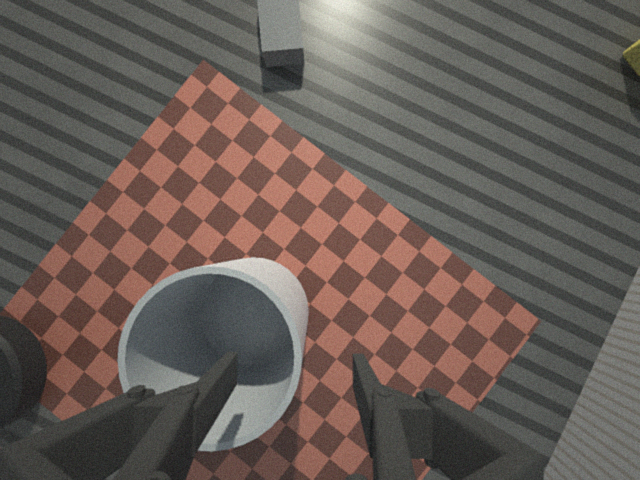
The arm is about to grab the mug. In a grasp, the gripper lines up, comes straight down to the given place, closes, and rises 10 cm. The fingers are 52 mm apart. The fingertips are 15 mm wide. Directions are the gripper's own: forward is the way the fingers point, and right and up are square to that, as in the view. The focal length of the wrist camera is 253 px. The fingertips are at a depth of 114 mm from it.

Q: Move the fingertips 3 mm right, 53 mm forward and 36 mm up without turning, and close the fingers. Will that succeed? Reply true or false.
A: false
